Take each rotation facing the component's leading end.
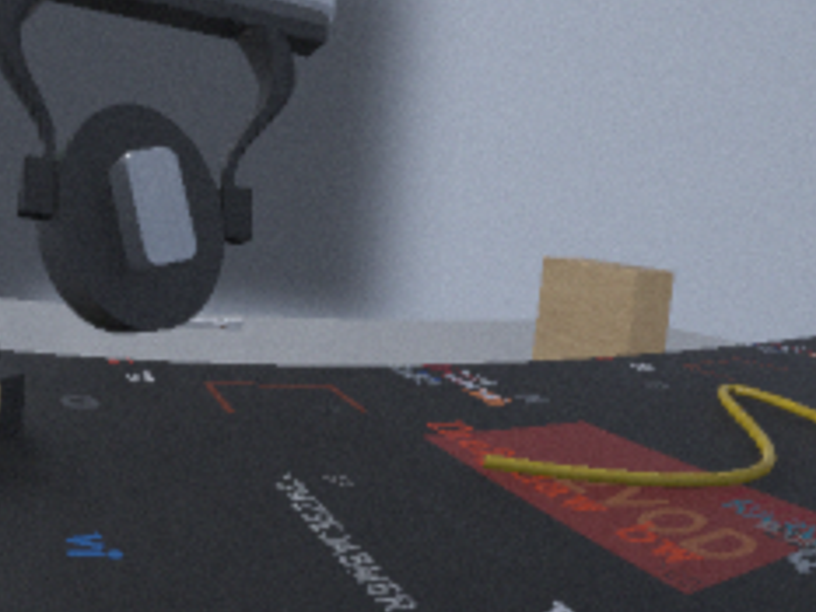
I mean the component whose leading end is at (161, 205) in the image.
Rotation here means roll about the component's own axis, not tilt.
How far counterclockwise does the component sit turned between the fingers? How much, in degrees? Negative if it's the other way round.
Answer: +17
